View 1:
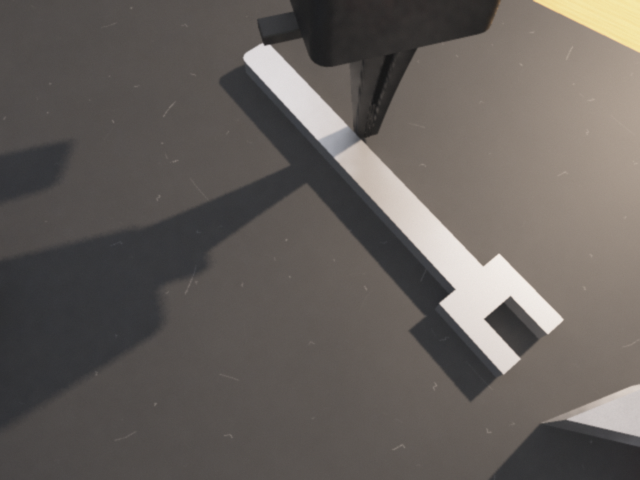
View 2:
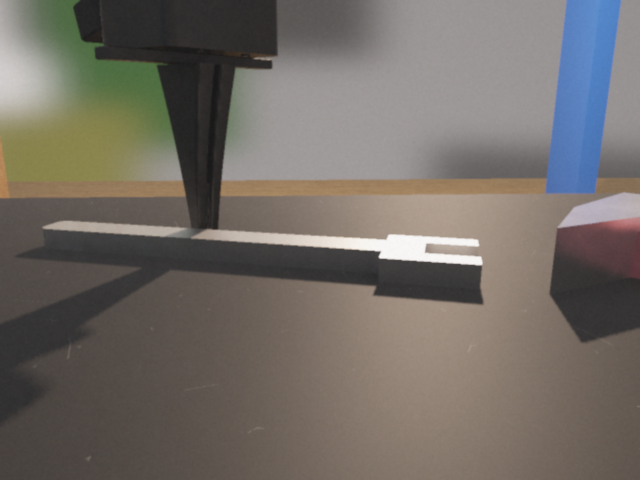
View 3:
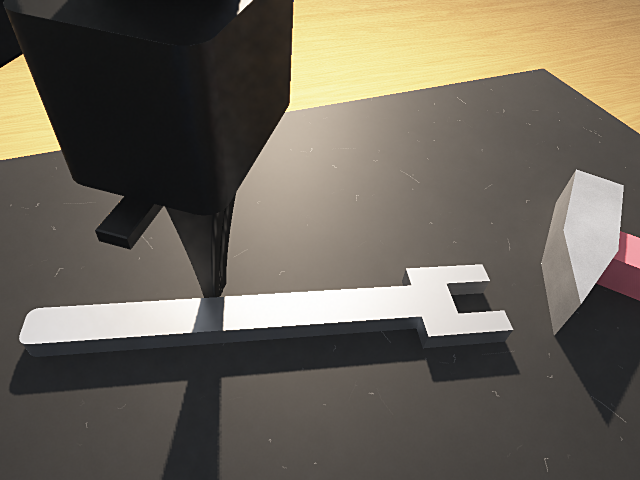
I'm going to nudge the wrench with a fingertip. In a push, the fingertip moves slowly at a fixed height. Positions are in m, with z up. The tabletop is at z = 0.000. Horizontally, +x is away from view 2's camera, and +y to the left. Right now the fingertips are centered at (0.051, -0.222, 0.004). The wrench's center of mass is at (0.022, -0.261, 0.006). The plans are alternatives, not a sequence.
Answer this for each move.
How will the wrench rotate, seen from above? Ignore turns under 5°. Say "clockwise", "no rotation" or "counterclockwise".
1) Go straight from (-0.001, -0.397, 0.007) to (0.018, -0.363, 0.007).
no rotation
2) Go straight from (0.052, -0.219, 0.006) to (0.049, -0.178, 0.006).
no rotation
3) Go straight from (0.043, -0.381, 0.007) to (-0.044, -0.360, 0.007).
clockwise
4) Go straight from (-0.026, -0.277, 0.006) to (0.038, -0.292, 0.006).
counterclockwise
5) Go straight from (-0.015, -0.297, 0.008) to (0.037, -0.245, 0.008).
no rotation
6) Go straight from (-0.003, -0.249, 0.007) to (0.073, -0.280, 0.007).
clockwise
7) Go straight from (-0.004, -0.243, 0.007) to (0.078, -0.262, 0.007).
clockwise
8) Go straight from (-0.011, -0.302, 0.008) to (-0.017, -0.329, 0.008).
no rotation
